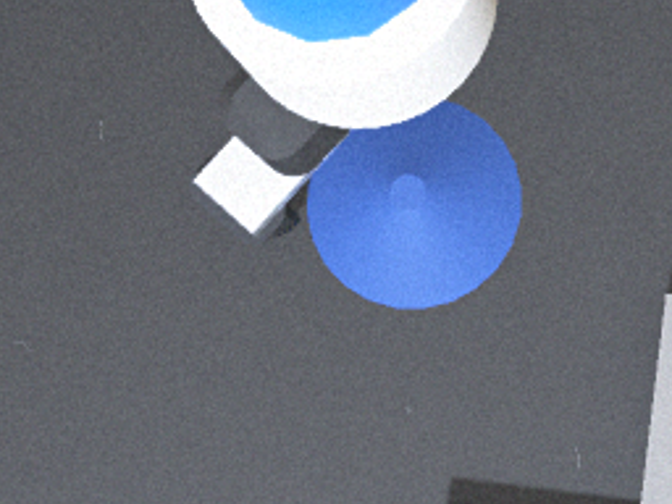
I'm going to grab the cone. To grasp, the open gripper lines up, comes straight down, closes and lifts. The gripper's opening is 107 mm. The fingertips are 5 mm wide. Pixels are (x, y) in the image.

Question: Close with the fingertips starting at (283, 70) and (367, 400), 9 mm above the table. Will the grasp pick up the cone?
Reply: No.
